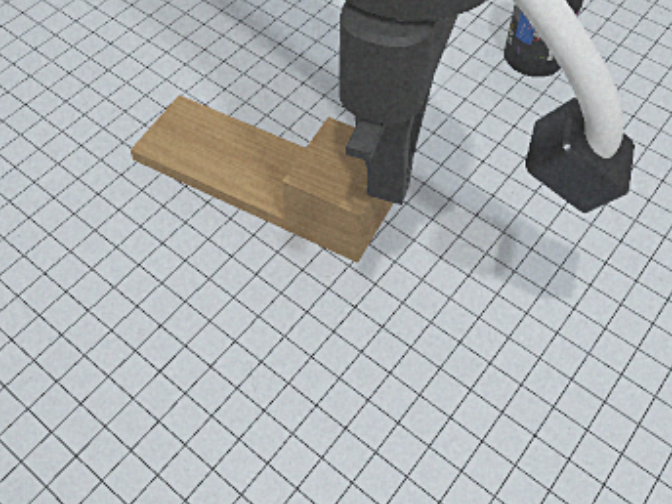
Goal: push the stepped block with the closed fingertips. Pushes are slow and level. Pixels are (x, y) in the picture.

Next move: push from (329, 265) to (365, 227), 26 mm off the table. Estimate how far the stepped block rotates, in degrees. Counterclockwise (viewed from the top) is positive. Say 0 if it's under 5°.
11
